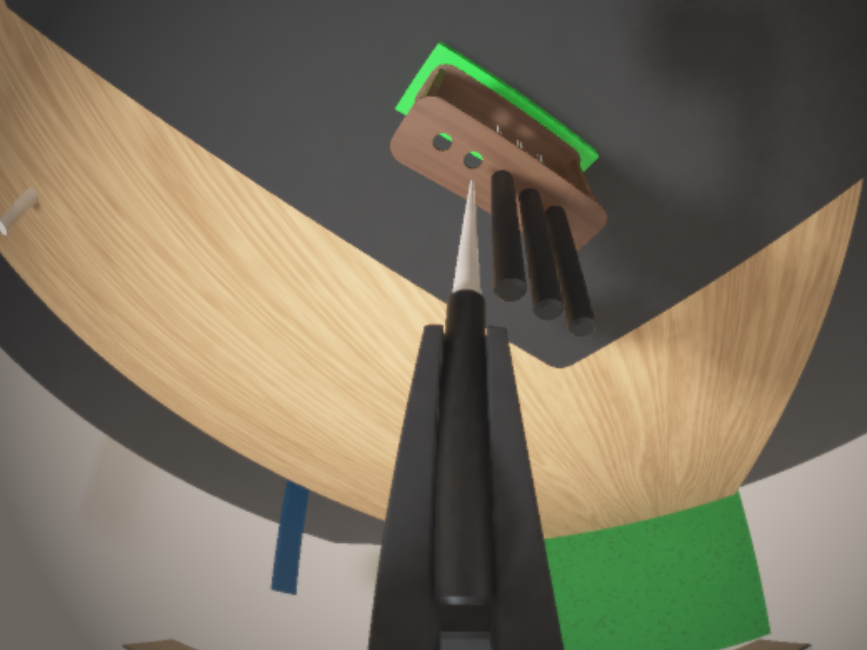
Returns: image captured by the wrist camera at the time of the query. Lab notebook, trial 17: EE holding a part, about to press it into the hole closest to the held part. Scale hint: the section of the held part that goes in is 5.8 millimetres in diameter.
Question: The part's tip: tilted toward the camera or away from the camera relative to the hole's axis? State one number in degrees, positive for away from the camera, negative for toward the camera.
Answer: 1

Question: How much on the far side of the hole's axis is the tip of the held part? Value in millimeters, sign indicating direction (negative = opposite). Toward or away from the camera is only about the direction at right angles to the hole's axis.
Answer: 0.5
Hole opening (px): (472, 160)
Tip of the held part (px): (472, 181)
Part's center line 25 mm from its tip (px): (469, 229)
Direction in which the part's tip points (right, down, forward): [-0.05, -0.71, 0.70]
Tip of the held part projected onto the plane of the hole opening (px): (473, 162)
